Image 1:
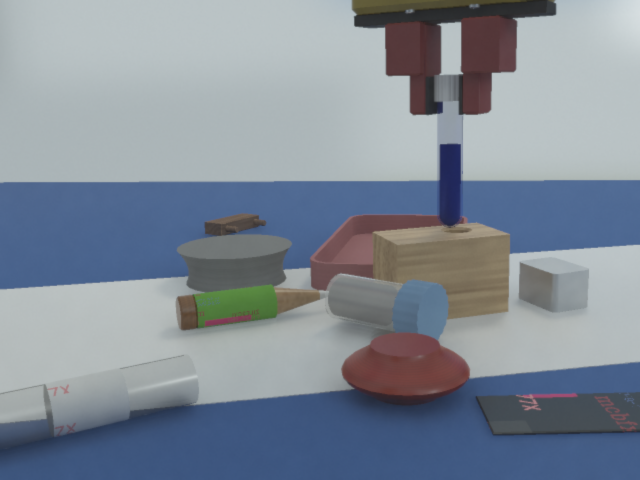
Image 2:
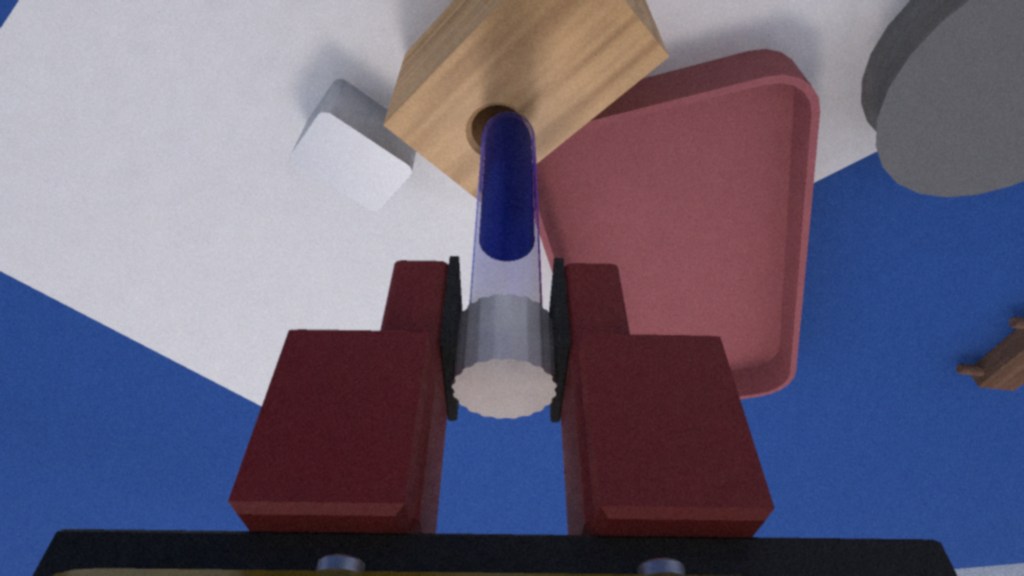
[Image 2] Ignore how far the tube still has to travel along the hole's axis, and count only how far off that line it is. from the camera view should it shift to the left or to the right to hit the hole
to the left

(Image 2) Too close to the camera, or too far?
Too close.

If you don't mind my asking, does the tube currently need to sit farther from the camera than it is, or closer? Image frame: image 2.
farther
